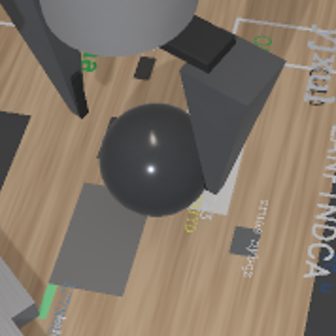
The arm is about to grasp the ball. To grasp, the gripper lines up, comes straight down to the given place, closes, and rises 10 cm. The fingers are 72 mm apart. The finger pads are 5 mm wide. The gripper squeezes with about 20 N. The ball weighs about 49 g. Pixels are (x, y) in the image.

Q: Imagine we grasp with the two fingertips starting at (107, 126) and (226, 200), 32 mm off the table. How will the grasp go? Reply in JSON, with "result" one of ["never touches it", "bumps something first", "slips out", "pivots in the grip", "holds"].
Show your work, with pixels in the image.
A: Way in: clear.
The fingers overlap it by 22 mm from their tips.
Width at the pads: 52 mm
Once gripped, the pads press on it about 10° from head-on.
Weight: about 49 g
Center of mass: (156, 159), 2 mm horizontally from the middle of where it's gripped
The pads can hold that.
Answer: {"result": "holds"}
